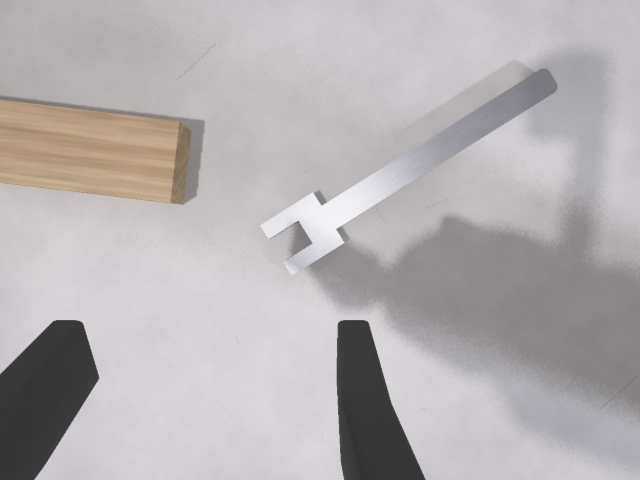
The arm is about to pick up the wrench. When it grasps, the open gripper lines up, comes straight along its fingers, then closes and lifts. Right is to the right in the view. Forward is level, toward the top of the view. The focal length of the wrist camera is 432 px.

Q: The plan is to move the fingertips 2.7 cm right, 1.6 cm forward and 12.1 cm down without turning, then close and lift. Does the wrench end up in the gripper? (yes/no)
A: no

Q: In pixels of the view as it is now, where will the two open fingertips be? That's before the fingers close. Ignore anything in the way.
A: (254, 261) and (376, 261)
